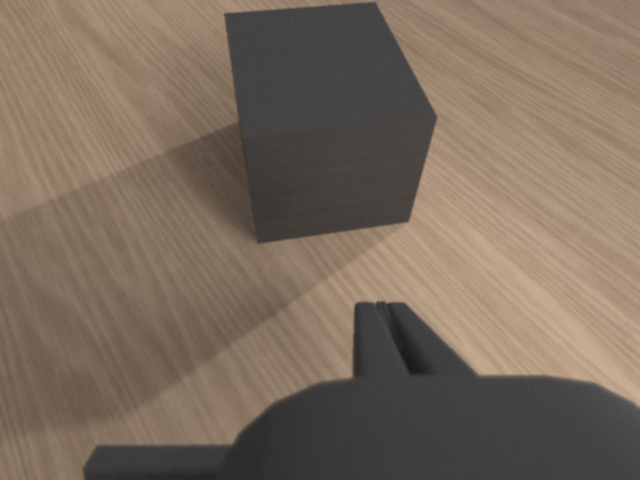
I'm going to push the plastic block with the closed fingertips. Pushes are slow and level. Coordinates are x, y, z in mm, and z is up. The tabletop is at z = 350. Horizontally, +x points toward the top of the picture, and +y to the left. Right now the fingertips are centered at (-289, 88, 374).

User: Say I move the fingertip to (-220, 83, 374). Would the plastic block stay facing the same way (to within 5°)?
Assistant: No.

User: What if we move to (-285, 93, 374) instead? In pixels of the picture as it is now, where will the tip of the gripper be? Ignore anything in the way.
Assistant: (361, 315)

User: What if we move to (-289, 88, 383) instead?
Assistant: (383, 311)
